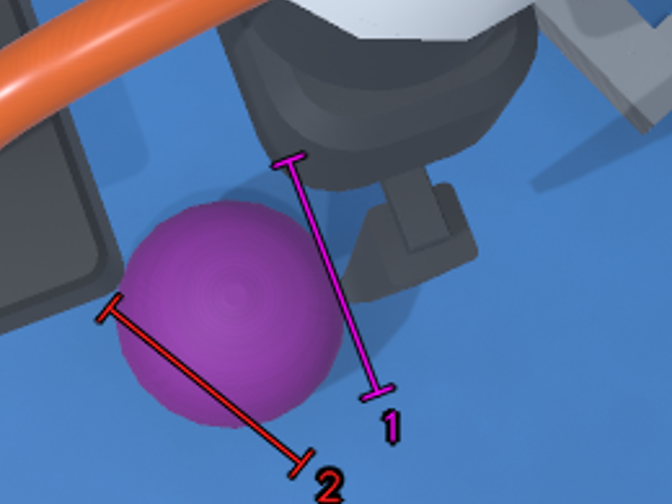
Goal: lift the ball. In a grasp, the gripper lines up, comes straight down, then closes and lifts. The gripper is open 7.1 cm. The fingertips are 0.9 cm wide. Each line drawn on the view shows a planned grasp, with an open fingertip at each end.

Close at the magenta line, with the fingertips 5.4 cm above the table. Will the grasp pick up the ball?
No
